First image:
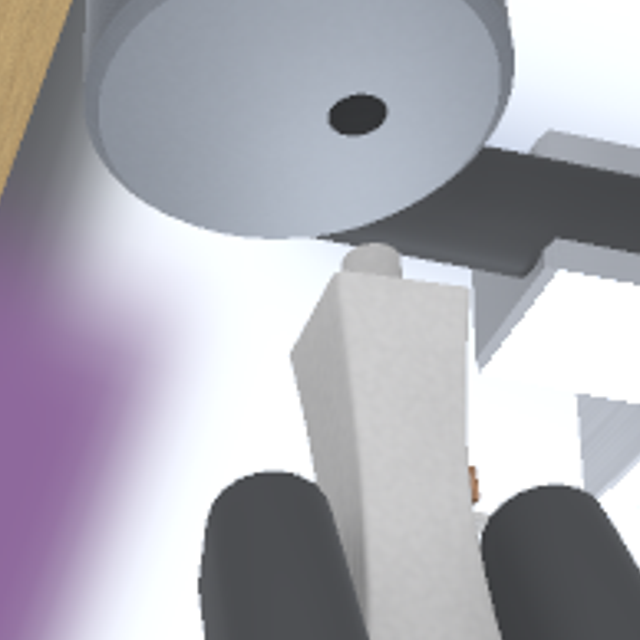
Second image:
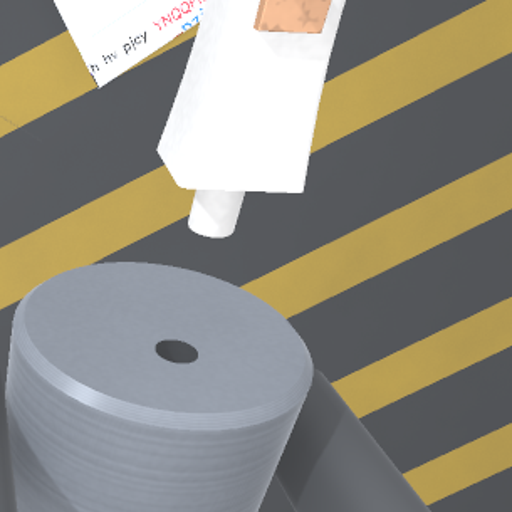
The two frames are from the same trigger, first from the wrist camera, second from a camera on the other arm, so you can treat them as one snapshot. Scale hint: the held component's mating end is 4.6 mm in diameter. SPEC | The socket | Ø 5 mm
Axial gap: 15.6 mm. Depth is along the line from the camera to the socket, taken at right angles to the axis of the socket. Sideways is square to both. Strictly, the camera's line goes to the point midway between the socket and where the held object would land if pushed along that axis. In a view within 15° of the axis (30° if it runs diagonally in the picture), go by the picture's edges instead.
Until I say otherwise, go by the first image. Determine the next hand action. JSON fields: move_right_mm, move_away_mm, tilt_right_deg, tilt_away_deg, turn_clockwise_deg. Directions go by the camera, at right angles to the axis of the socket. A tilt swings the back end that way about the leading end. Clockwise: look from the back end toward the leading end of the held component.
{"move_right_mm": 0.0, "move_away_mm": 0.0, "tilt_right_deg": 0, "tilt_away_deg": 0, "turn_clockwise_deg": 0}
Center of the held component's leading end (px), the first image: [370, 260]
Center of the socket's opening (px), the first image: [357, 115]
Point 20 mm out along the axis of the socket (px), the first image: [374, 305]
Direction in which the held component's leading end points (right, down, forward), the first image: [0.03, -0.88, 0.47]
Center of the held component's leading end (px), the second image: [210, 228]
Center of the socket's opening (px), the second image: [176, 351]
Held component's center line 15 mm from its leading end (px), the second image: [251, 77]
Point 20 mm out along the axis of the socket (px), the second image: [221, 187]
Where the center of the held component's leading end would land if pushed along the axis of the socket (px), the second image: [176, 351]
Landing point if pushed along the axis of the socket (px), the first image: [357, 115]
